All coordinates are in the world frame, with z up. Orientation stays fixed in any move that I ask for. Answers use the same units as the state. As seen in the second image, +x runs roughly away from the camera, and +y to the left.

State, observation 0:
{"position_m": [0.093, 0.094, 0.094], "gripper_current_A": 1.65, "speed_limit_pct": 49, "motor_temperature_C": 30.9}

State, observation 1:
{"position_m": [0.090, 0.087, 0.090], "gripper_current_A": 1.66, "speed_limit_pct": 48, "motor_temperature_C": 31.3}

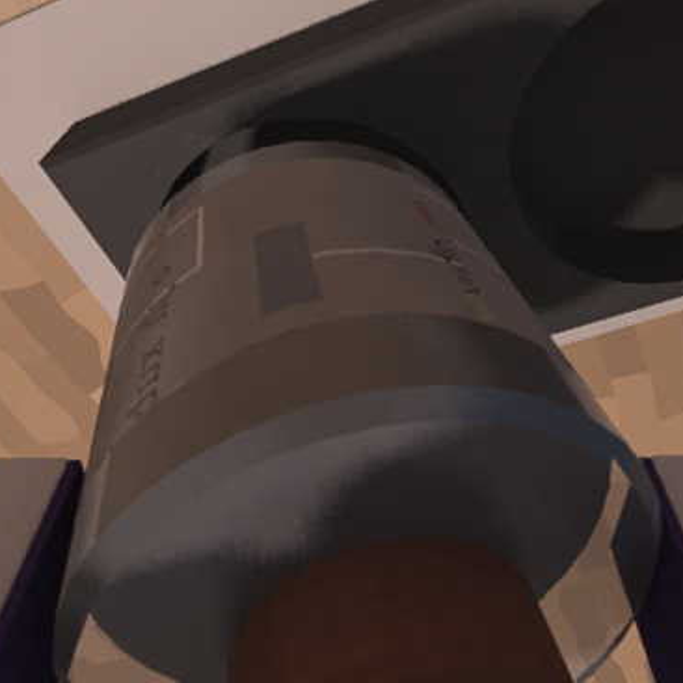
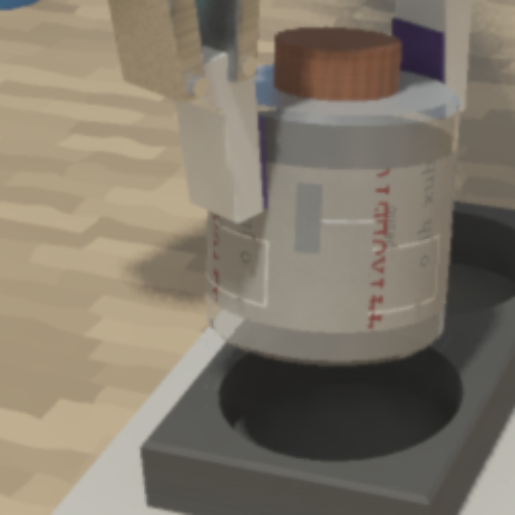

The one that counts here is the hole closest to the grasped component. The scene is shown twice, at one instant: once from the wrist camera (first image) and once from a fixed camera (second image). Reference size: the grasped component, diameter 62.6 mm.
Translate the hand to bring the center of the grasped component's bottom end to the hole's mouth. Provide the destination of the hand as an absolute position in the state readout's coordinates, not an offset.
[0.087, 0.083, 0.072]
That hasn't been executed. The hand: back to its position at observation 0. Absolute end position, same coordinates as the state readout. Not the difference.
[0.093, 0.094, 0.094]
